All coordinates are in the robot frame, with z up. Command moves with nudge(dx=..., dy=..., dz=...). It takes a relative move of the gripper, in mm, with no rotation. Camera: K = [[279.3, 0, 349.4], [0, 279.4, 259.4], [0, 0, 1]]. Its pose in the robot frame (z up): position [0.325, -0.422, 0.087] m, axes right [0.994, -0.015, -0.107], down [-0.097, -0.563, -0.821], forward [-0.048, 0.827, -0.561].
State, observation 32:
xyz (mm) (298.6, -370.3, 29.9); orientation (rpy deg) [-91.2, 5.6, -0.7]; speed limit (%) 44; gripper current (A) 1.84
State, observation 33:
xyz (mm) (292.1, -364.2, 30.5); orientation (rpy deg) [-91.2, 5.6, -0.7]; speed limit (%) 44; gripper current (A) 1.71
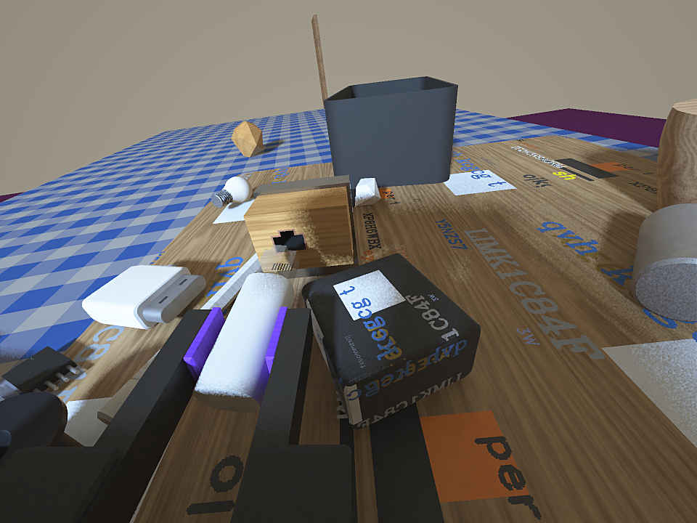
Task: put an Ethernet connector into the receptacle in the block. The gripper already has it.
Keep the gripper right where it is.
nudge(dx=0.0, dy=0.0, dz=0.0)
